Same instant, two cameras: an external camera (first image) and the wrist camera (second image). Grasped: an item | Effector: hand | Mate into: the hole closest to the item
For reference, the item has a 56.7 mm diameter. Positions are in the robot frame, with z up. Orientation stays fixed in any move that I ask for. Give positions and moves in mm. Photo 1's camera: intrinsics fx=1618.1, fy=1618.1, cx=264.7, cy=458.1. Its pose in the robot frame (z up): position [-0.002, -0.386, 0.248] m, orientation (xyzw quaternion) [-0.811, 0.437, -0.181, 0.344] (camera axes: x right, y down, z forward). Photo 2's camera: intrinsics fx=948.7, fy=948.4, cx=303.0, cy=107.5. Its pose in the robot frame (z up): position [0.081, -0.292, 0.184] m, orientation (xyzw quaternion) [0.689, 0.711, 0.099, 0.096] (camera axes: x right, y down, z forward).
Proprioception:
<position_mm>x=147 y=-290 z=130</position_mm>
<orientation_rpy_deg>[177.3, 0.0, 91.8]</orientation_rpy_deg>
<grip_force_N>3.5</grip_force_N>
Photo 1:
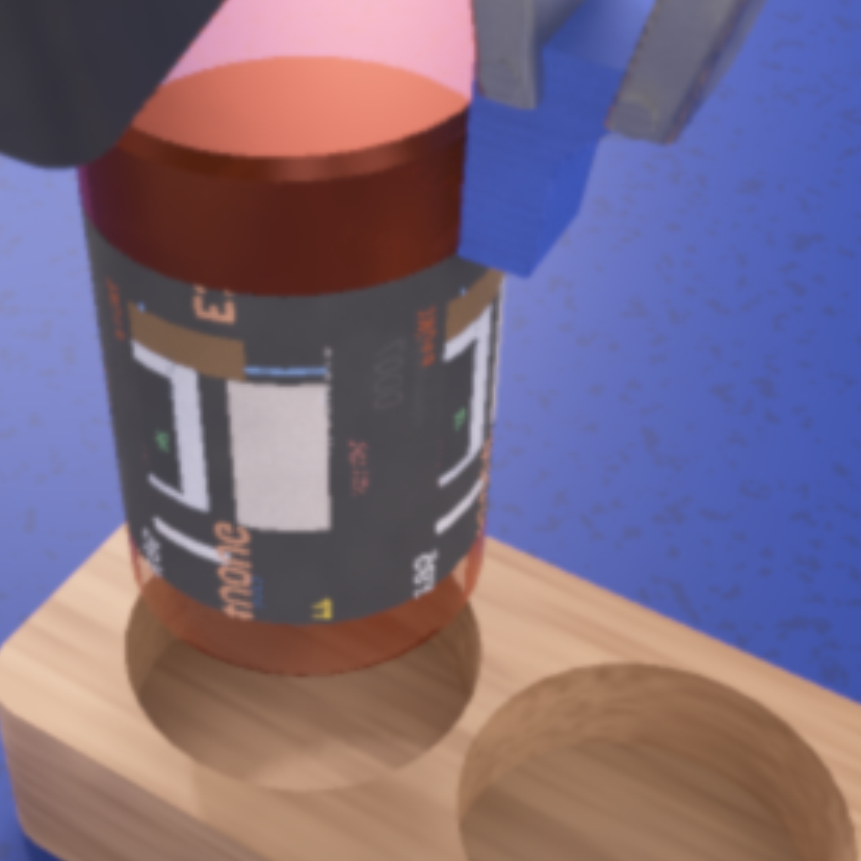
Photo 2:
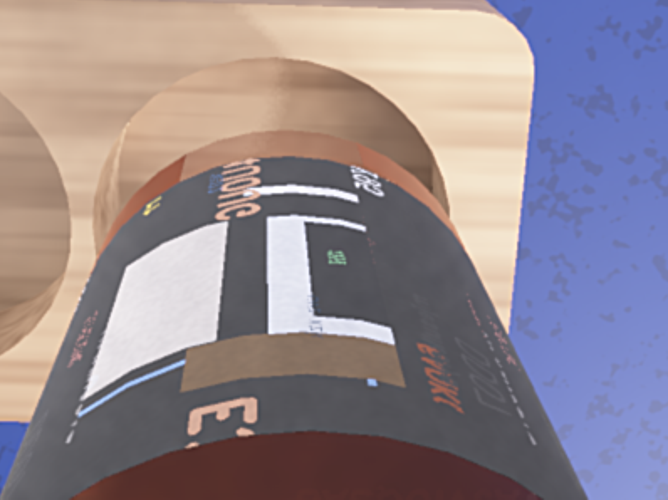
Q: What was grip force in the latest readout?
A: 3.5 N

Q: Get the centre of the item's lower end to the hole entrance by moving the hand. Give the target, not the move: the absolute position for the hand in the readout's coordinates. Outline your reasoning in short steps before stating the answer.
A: Now at x=147 y=-290 z=130
Move by x=-5 y=-2 z=-17
x: 147 - 5 = 142
y: -290 - 2 = -292
z: 130 - 17 = 113
So: x=142 y=-292 z=113

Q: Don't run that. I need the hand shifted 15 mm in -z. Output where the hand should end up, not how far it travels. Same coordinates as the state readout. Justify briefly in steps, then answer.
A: Now at x=147 y=-290 z=130
Move by x=0 y=0 z=-15
x: 147 + 0 = 147
y: -290 + 0 = -290
z: 130 - 15 = 115
So: x=147 y=-290 z=115
